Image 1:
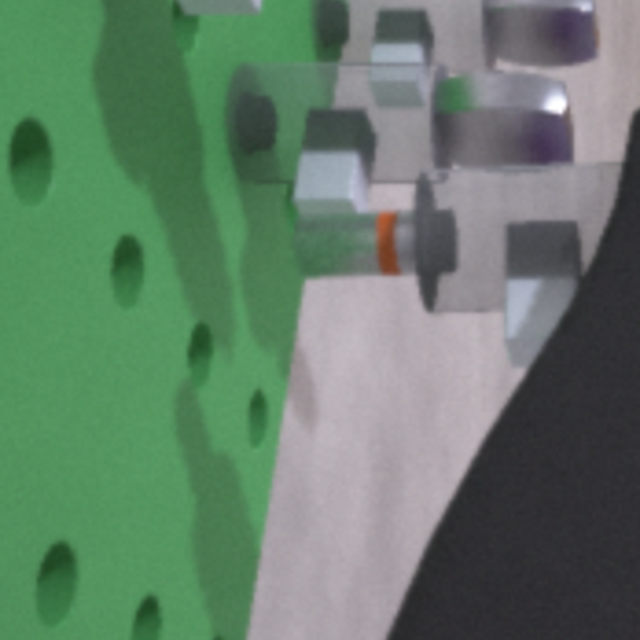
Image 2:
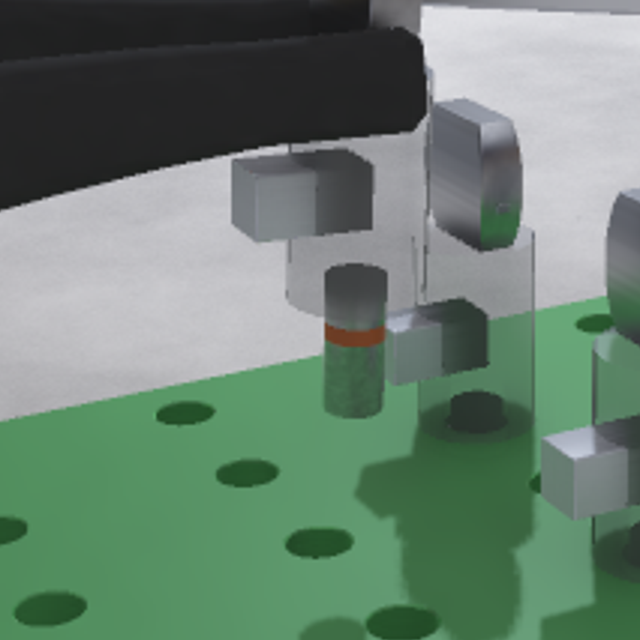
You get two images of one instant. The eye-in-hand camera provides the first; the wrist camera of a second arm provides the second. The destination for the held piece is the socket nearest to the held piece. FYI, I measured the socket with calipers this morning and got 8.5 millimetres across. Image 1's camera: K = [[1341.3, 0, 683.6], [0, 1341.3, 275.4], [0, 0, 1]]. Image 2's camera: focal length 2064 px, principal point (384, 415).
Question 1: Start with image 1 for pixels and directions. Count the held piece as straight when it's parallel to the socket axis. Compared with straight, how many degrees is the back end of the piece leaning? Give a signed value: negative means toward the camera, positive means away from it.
+3°
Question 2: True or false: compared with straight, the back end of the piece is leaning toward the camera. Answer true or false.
false
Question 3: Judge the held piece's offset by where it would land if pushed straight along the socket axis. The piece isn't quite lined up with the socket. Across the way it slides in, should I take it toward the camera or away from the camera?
toward
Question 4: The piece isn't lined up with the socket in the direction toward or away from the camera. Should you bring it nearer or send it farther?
Nearer
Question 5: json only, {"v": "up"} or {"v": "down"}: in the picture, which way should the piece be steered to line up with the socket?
{"v": "down"}
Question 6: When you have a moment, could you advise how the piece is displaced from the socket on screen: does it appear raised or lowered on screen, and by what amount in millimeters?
Raised, 3 mm
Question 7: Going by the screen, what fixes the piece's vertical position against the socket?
Bring it lower
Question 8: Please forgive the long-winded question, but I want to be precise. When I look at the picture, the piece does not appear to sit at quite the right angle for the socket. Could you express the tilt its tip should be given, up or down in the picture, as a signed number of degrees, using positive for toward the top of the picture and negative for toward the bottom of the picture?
+3°
